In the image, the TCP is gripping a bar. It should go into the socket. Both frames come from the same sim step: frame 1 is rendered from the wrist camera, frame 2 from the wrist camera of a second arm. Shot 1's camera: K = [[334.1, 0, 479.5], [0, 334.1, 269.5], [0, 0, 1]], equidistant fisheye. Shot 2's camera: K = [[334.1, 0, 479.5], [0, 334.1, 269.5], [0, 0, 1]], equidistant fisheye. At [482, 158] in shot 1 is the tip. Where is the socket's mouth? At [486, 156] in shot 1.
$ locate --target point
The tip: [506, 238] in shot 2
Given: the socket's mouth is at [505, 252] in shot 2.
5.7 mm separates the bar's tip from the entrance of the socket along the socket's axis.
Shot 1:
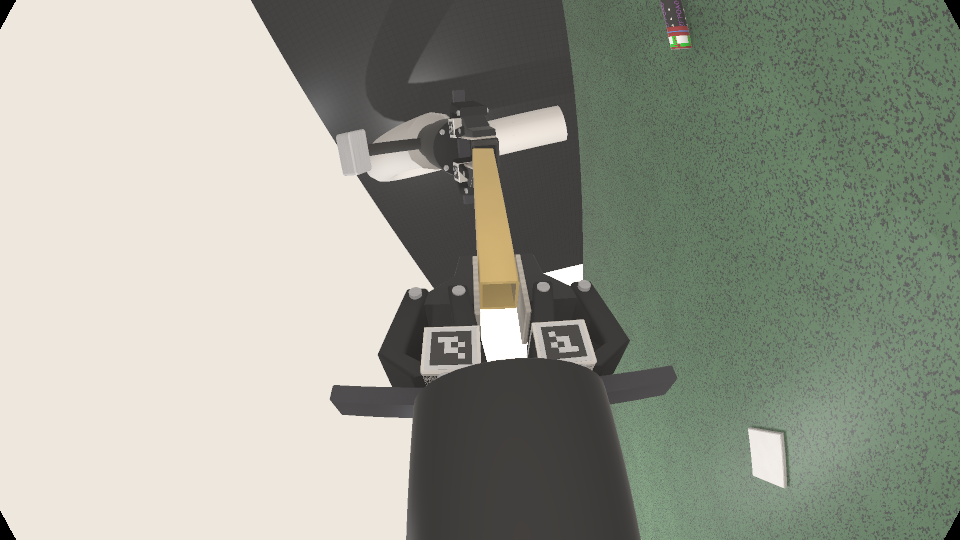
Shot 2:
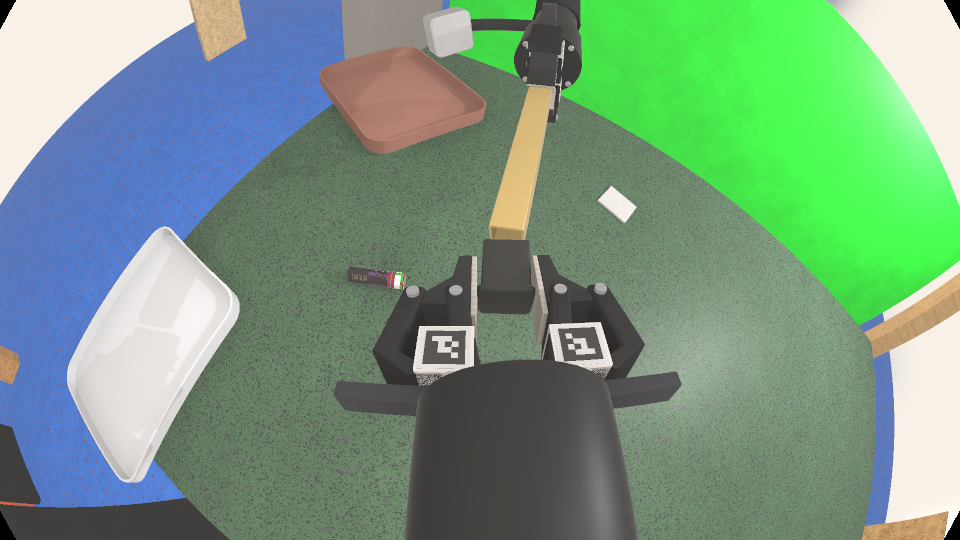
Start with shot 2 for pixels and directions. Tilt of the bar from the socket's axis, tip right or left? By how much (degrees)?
11 degrees left
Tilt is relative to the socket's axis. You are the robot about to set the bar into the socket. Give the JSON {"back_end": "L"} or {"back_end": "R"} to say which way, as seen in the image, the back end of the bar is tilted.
{"back_end": "R"}
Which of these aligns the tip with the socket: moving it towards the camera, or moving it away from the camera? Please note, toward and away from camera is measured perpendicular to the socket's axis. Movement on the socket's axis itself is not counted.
away
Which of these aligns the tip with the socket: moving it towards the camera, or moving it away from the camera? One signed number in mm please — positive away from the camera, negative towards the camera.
2.8
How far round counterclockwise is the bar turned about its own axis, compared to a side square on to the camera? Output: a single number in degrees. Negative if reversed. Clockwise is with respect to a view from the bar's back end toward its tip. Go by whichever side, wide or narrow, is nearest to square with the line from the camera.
-9
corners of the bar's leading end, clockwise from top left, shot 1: [472, 148], [493, 148], [493, 167], [472, 167]
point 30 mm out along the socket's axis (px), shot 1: [488, 164]
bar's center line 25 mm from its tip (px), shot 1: [484, 171]
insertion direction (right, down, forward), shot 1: [-0.02, -0.50, 0.86]
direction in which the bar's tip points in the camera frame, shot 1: [-0.04, -0.66, 0.75]
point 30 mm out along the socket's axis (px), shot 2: [506, 200]
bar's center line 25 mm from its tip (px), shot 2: [516, 197]
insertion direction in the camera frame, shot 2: [-0.05, 0.86, -0.50]
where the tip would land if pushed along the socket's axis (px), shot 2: [506, 248]
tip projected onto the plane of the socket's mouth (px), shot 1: [482, 156]
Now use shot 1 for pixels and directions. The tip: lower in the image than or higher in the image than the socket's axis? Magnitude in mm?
0.2 mm lower
